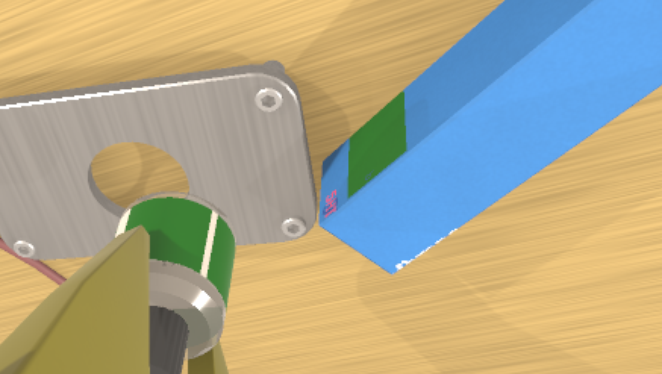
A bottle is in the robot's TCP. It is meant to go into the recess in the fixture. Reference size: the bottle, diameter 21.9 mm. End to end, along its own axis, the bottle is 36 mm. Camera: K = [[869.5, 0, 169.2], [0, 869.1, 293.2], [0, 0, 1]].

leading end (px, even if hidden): x=178, y=230
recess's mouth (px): x=138, y=184
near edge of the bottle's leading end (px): x=189, y=195
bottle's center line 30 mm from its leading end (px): x=150, y=353
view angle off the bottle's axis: 42.9°
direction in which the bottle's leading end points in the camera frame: [0.16, -0.72, 0.68]
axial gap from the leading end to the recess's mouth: 29 mm
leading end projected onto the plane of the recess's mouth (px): x=199, y=137
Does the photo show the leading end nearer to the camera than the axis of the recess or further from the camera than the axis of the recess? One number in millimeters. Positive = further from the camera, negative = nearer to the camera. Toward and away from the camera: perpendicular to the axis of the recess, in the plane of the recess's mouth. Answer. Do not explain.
-17
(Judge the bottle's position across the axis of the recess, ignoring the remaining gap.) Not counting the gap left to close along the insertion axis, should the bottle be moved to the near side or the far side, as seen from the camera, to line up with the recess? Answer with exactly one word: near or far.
far
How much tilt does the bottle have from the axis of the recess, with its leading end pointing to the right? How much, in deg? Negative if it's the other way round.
0.0
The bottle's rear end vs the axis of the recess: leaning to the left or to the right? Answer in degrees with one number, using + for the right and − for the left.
0.0
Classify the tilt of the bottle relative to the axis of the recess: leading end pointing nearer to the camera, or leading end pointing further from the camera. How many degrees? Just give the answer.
0.0°
